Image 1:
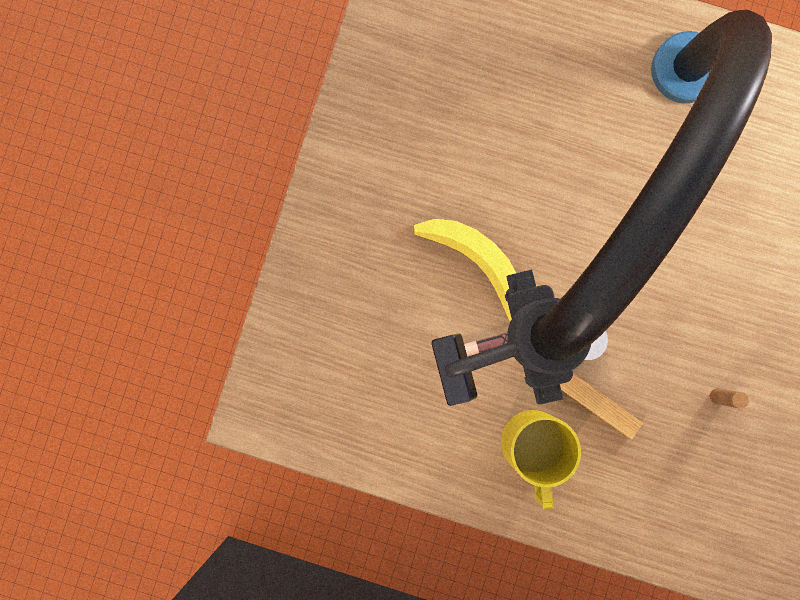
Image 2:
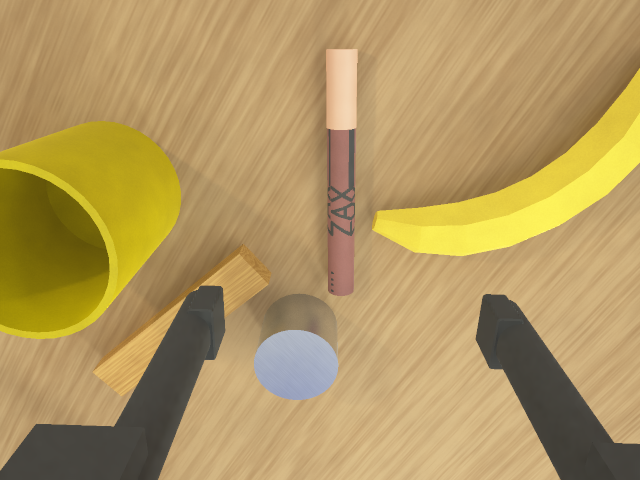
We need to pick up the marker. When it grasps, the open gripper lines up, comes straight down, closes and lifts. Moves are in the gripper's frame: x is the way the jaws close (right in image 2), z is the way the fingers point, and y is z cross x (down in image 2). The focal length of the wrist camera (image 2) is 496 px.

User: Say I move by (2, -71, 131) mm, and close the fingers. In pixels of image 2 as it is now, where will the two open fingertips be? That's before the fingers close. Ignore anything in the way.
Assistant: (270, 68) and (433, 72)

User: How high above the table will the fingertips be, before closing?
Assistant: 4 mm

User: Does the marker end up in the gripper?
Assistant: Yes

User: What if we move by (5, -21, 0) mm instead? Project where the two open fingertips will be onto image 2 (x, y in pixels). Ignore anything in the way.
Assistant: (237, 254) and (503, 262)

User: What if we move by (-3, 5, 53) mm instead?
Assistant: (241, 258) and (437, 263)

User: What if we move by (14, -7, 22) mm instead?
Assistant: (271, 264) and (502, 271)

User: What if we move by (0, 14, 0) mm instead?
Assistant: (226, 343) and (472, 351)

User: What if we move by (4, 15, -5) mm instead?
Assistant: (235, 355) and (487, 363)

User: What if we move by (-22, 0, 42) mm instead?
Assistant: (191, 257) and (397, 263)

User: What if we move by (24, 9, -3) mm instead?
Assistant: (292, 338) and (545, 346)

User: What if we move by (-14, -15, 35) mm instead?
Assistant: (203, 232) and (423, 238)
